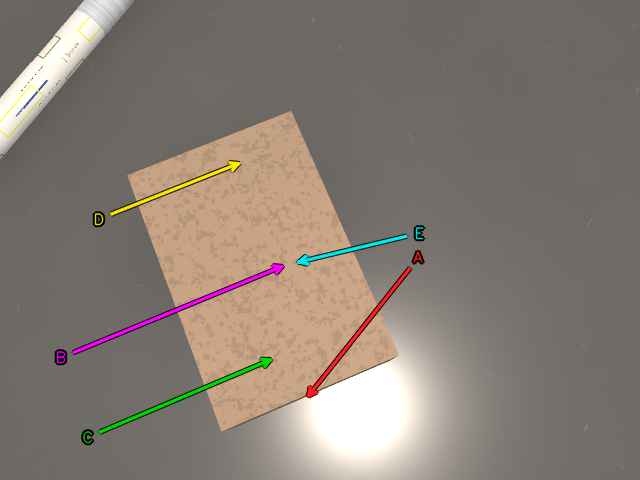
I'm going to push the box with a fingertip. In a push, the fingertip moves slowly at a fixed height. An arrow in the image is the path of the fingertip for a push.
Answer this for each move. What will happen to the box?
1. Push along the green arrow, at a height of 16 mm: It slides, and turns counterclockwise by about 25° (seen from above).
